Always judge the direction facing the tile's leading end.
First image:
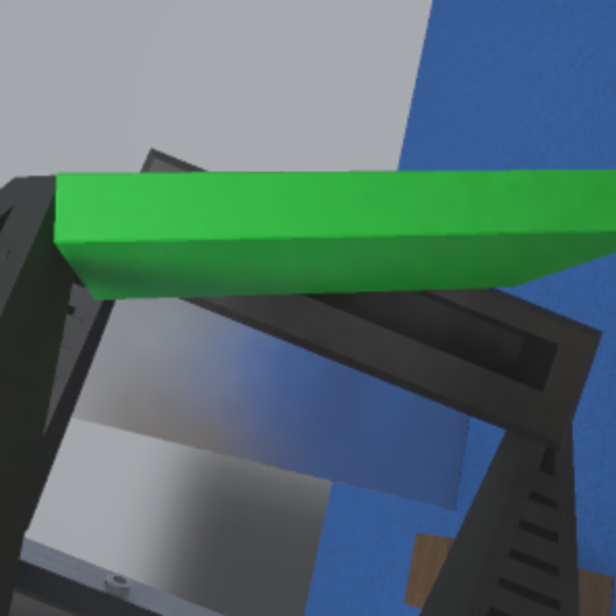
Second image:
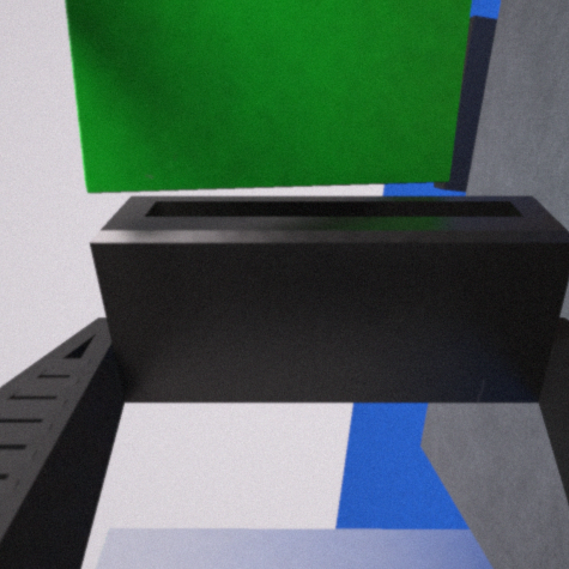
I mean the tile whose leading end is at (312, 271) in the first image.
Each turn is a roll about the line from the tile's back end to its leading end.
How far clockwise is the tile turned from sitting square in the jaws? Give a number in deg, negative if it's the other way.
1
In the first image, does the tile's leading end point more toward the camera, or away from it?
away
